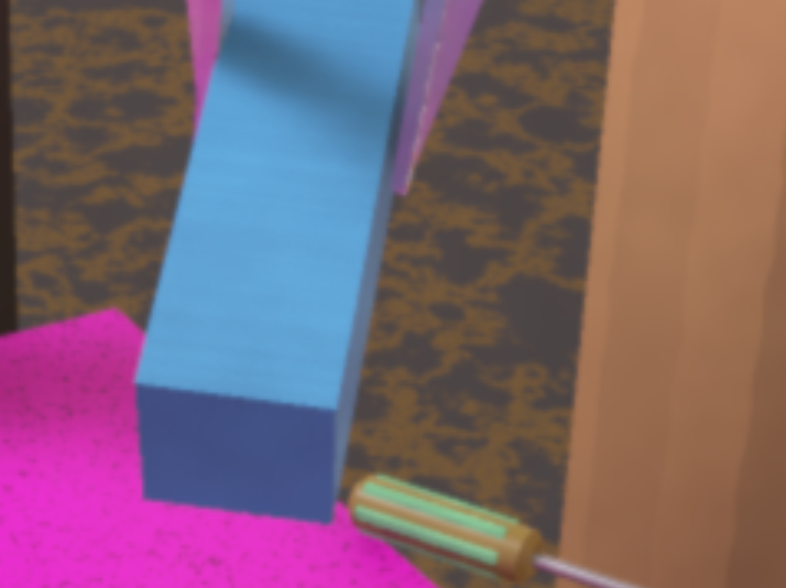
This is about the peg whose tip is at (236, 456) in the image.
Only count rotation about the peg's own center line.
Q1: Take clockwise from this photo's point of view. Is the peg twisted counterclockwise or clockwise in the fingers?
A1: Counterclockwise
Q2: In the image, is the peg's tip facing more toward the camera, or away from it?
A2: Toward
